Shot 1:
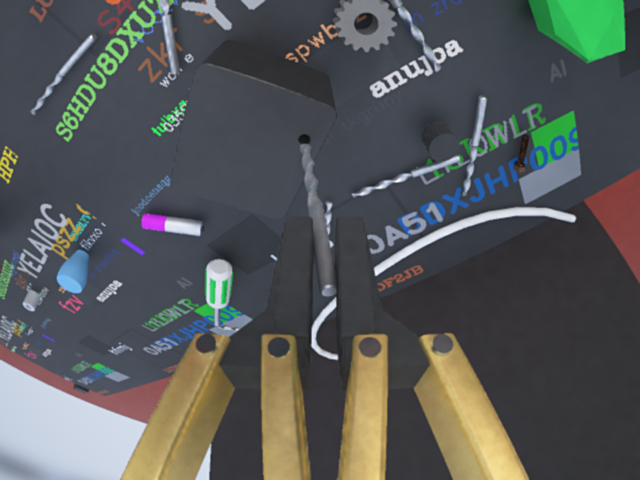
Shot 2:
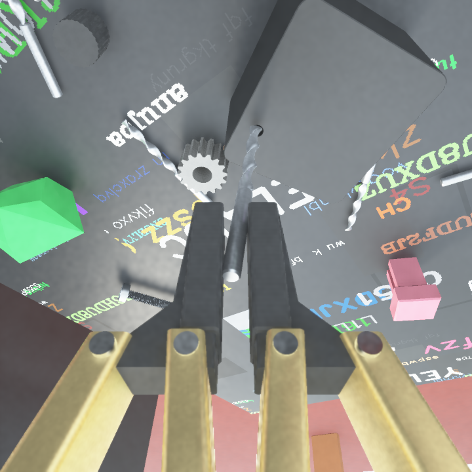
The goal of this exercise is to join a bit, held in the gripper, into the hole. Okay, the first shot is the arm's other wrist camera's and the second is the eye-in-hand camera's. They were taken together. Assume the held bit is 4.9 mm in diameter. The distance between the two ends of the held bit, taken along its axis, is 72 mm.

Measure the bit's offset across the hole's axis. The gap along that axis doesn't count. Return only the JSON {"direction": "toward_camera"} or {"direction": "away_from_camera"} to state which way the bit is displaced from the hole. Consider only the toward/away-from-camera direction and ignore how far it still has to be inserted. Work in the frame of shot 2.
{"direction": "toward_camera"}
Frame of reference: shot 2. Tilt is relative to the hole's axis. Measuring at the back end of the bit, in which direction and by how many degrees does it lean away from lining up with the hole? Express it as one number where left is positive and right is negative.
+4°
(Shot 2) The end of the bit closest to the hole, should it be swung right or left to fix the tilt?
It should be swung left.
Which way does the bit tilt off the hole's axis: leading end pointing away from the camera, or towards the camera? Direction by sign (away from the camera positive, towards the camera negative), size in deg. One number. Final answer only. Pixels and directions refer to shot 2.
1
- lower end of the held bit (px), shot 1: (305, 146)
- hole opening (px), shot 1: (304, 139)
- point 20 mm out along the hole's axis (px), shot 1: (304, 165)
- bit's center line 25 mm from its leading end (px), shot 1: (311, 181)
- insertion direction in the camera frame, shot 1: [-0.05, -0.74, 0.68]
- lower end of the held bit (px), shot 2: (255, 128)
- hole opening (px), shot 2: (256, 131)
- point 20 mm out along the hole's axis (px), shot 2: (256, 160)
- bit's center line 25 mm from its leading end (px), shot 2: (249, 165)
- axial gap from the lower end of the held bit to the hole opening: 2 mm
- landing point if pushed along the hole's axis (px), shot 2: (256, 125)
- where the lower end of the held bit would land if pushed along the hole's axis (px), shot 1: (305, 144)
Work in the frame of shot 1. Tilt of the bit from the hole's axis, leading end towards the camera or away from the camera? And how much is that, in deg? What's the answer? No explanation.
1° towards
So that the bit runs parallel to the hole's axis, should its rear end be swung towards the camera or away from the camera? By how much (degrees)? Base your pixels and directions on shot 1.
1° towards
